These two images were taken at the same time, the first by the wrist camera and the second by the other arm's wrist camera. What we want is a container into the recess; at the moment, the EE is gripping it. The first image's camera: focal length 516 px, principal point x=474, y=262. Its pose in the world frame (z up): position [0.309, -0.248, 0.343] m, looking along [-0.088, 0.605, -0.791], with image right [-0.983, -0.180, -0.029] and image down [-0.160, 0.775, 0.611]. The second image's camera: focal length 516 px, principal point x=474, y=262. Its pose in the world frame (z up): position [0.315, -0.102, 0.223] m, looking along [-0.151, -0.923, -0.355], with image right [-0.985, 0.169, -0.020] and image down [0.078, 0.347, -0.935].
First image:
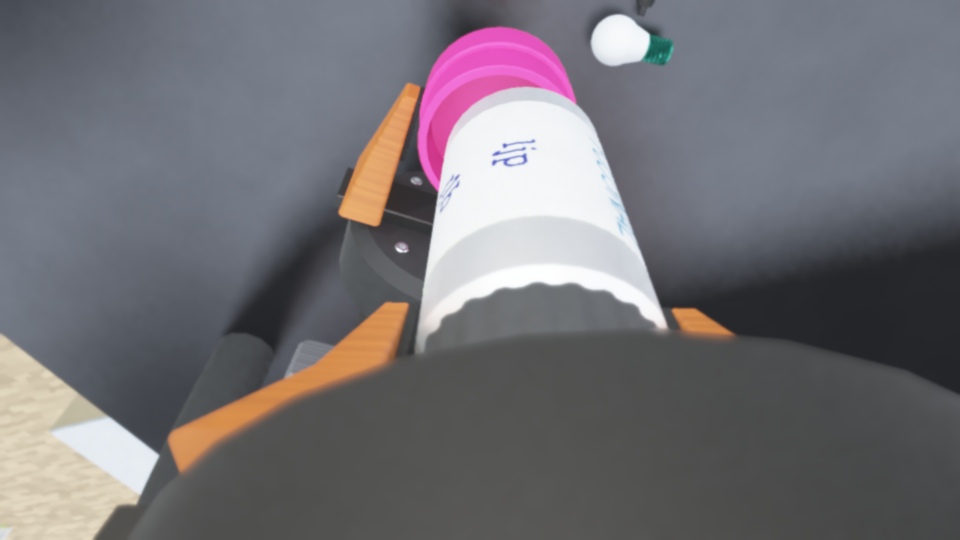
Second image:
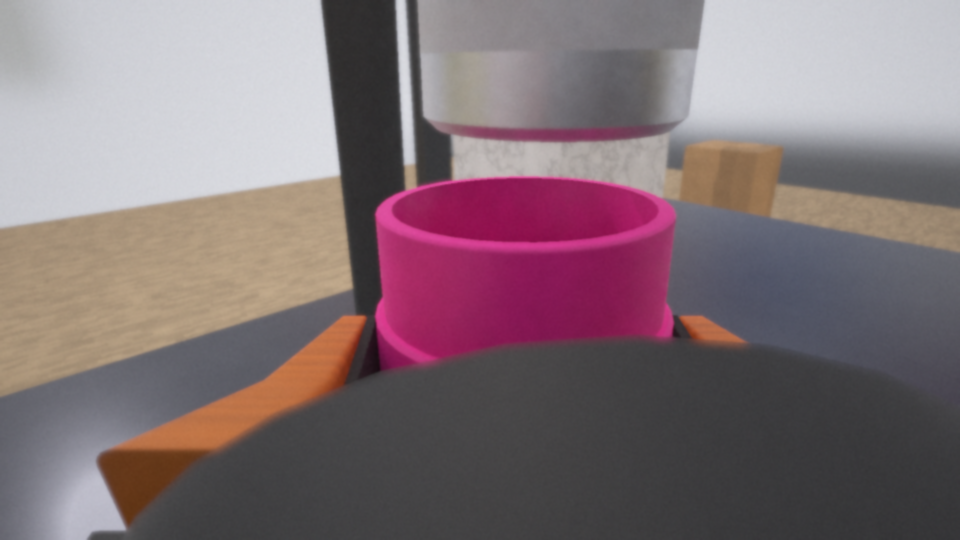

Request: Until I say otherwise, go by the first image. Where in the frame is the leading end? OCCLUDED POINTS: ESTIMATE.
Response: x=521, y=159

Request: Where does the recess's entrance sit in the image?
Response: x=498, y=148

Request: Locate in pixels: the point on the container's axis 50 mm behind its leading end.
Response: x=532, y=277

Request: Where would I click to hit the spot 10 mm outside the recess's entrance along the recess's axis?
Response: x=498, y=163

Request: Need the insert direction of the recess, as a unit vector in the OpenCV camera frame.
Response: [0.03, -0.60, 0.80]

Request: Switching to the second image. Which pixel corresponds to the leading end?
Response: x=551, y=125

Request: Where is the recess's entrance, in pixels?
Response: x=522, y=202

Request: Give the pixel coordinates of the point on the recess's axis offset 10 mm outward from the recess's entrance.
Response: x=522, y=140

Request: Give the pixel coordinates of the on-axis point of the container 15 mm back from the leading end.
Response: x=555, y=24

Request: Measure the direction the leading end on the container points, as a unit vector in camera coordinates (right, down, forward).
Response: [0.01, 0.93, 0.37]

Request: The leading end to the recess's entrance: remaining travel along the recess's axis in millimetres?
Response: 12.0 mm

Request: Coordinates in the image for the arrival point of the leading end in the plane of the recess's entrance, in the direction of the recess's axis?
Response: x=548, y=196

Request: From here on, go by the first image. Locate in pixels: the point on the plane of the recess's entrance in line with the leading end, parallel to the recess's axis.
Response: x=519, y=141

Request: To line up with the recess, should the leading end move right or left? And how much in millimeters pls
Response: Left, 6.3 mm

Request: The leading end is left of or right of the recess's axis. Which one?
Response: Right

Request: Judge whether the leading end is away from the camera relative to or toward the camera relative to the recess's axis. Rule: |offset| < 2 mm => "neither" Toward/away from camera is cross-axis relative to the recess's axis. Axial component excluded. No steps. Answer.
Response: neither

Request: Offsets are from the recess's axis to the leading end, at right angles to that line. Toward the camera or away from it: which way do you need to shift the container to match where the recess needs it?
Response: Away

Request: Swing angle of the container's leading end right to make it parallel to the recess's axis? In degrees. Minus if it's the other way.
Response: 0

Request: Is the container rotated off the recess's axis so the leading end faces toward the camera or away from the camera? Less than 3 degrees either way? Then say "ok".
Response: ok

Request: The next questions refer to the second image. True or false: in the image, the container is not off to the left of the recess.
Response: True

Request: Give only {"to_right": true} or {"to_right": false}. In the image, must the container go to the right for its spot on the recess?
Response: {"to_right": false}
